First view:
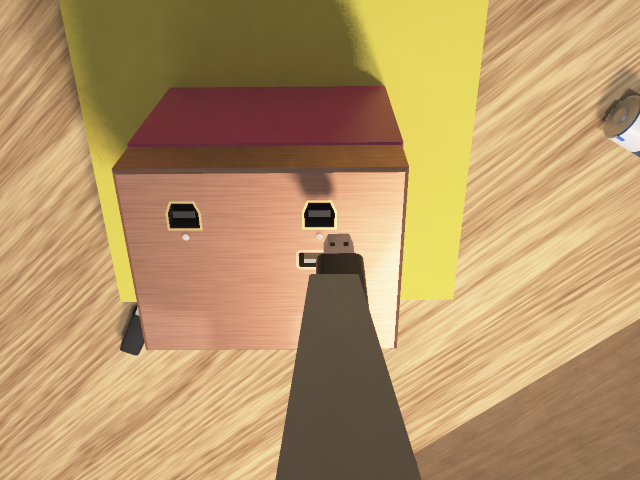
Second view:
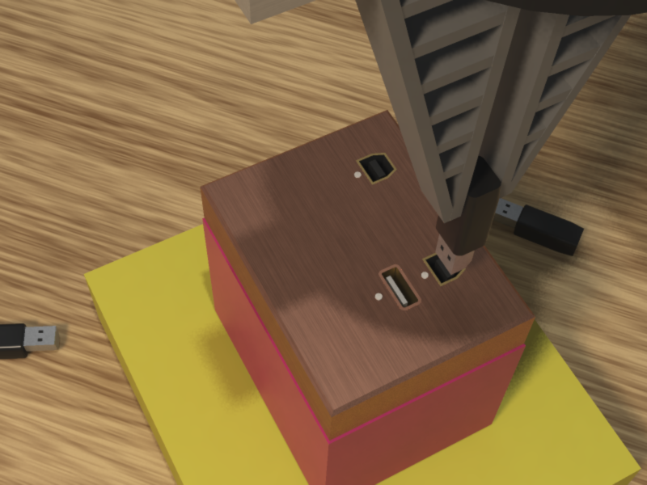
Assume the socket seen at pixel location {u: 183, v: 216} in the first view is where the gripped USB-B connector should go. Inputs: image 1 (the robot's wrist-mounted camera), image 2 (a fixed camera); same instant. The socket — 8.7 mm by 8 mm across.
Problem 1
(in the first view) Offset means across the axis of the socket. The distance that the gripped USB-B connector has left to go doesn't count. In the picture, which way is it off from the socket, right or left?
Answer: right
